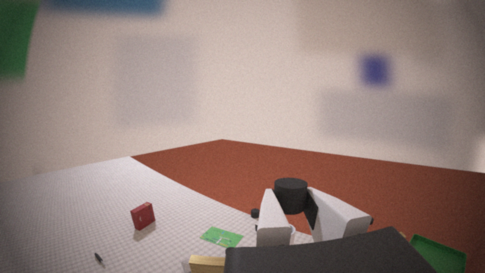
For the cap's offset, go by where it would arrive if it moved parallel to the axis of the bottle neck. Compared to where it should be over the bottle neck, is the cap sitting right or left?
right
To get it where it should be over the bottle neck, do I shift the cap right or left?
left
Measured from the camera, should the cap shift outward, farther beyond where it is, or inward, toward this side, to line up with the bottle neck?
Outward
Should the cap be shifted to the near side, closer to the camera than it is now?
No
